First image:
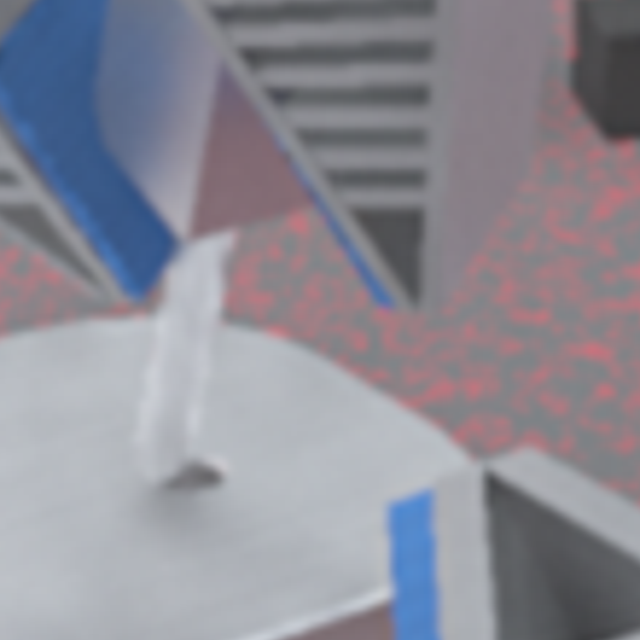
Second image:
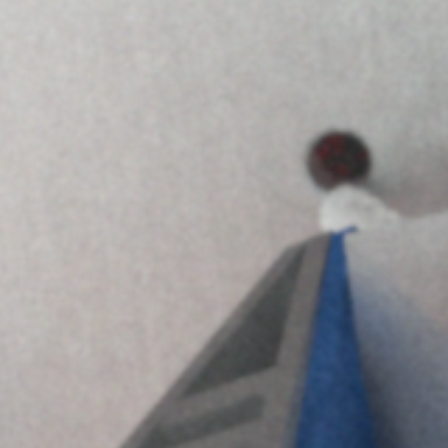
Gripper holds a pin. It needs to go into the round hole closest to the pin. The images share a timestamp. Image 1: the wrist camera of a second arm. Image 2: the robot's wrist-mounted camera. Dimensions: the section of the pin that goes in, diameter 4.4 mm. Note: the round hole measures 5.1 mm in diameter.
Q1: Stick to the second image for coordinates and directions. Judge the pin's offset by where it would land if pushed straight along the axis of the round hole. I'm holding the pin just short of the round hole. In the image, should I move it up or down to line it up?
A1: up
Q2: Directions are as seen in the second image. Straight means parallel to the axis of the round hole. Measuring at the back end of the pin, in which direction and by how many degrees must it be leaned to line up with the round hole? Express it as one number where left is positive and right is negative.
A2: +20°
